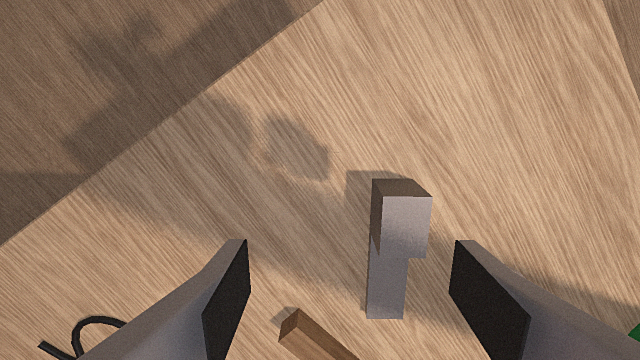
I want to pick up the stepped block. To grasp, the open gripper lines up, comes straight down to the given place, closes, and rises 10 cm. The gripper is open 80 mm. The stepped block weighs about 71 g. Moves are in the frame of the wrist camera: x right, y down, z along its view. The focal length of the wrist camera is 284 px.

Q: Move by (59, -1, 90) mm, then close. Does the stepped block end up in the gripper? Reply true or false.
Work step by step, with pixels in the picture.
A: Open fingertips: (363, 226) and (476, 226)
Their height above the table: 23 mm
Way in: clear.
The fingers overlap it by 20 mm from their tips.
Width at the pads: 30 mm
Once gripped, the pads press on it head-on.
Weight: about 71 g
Center of mass: (393, 234), 10 mm horizontally from the middle of where it's gripped
The pads can hold that.
Answer: true
